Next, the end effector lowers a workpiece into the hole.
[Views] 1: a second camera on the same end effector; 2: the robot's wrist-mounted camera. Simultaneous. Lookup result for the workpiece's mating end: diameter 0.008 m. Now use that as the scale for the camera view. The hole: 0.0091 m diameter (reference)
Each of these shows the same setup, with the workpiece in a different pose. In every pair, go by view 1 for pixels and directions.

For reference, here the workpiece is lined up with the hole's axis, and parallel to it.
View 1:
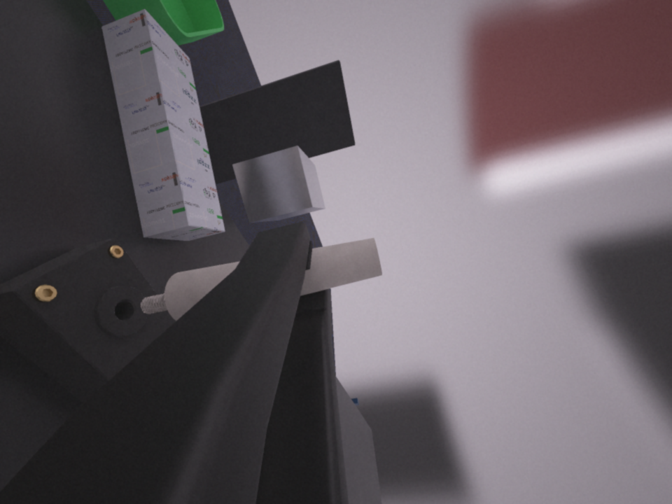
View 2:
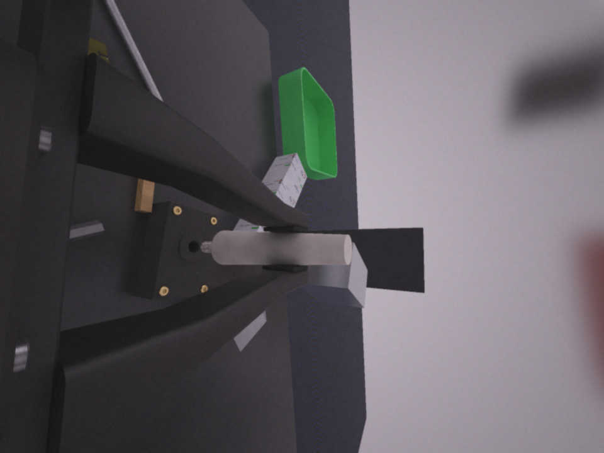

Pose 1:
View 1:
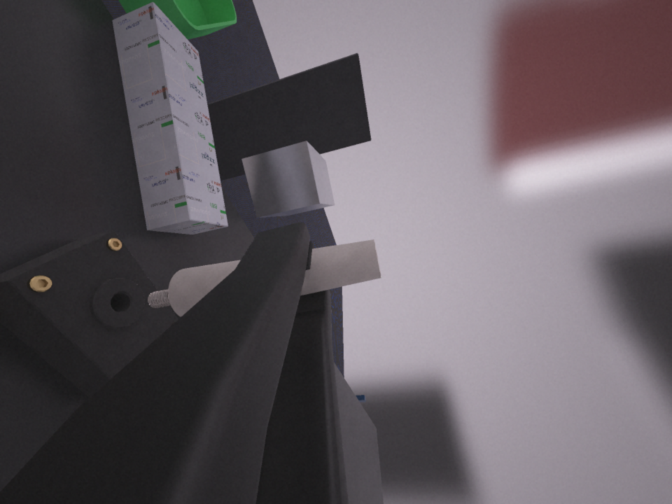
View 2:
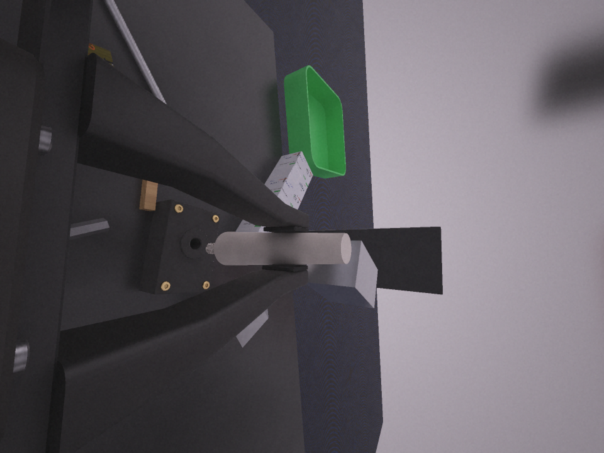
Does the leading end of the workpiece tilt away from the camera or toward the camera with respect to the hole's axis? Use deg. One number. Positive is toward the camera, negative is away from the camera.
0
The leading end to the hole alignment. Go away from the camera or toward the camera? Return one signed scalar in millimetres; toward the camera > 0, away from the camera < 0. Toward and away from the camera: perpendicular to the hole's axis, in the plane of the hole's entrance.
3.5
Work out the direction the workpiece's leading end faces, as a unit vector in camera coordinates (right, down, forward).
[-0.96, 0.19, 0.20]

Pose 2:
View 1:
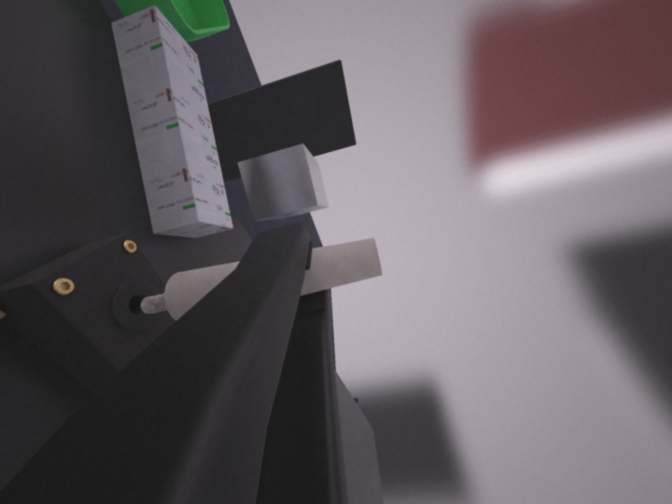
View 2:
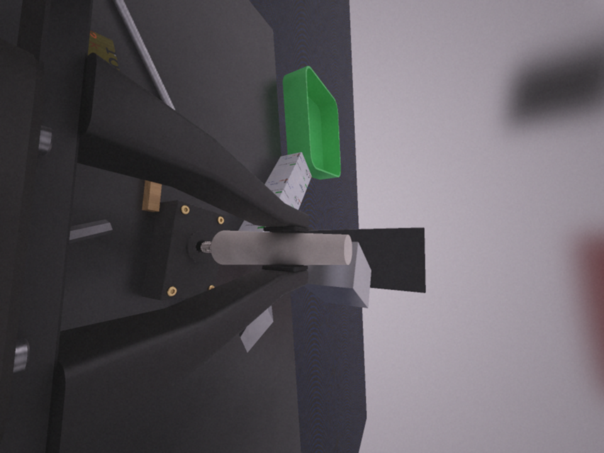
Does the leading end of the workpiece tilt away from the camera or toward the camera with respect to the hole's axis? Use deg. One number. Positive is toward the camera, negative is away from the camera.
0
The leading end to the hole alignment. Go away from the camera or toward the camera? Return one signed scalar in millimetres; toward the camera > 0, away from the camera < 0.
-0.9
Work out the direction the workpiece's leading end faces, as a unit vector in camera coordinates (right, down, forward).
[-0.97, 0.21, 0.14]

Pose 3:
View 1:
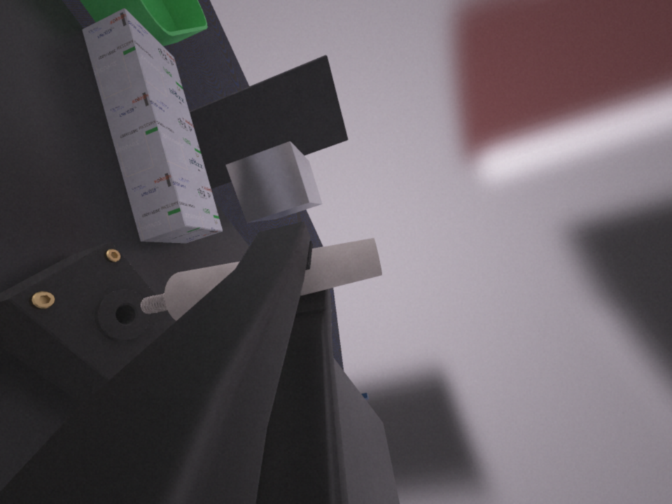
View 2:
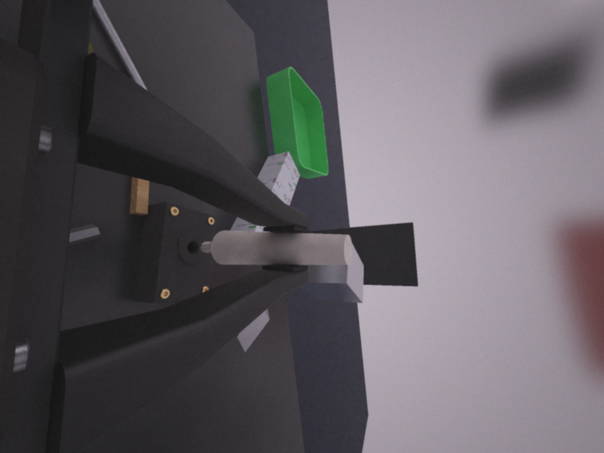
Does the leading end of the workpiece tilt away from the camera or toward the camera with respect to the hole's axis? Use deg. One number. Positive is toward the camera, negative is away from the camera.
0
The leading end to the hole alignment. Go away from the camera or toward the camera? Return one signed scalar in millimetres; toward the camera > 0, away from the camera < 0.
1.6
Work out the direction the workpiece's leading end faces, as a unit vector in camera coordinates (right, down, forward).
[-0.97, 0.21, 0.14]

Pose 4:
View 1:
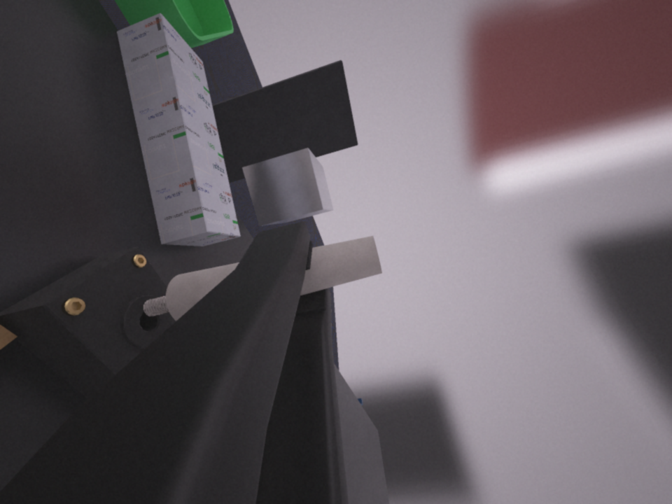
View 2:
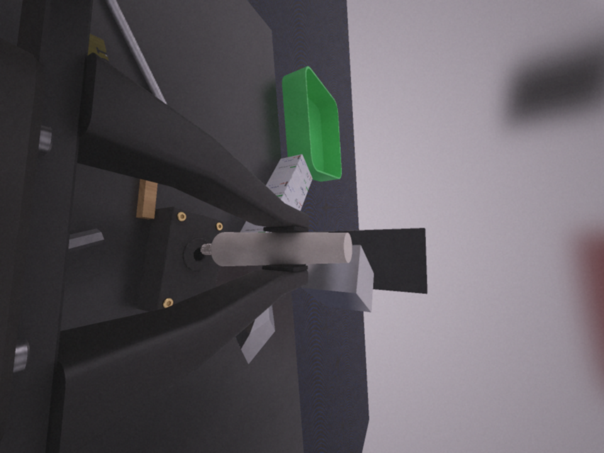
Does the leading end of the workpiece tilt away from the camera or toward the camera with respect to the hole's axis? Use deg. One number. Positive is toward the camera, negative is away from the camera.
-1
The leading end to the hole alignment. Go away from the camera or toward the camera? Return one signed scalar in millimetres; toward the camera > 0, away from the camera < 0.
1.1
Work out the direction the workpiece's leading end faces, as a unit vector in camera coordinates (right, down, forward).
[-0.96, 0.23, 0.16]

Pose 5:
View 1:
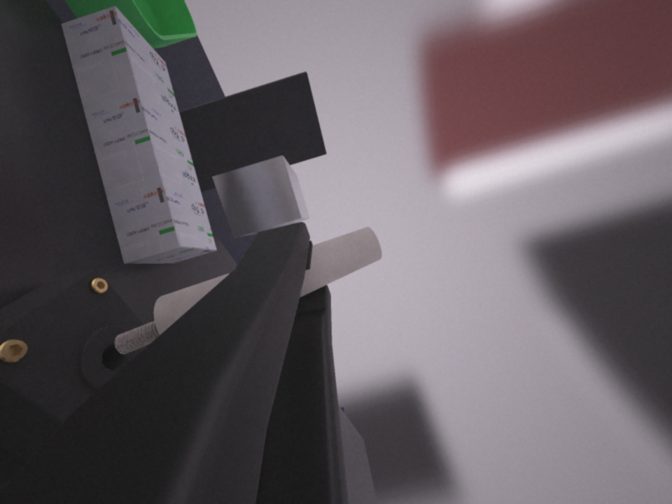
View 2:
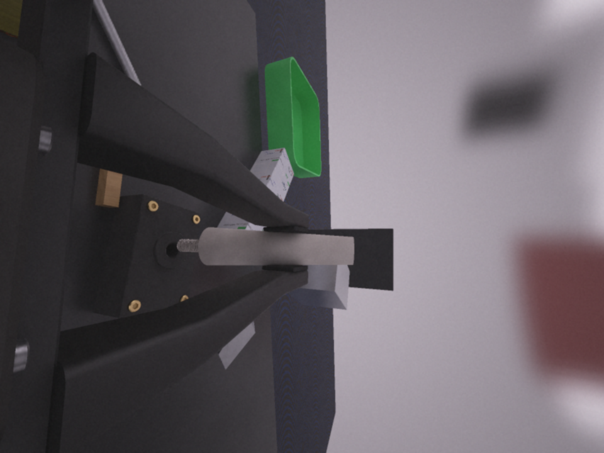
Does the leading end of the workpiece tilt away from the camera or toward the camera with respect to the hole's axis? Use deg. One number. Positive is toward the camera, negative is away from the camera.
9
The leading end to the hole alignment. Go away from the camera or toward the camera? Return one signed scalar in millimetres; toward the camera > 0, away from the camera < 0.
-0.7
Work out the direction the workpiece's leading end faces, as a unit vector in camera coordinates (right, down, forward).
[-0.92, 0.37, -0.13]
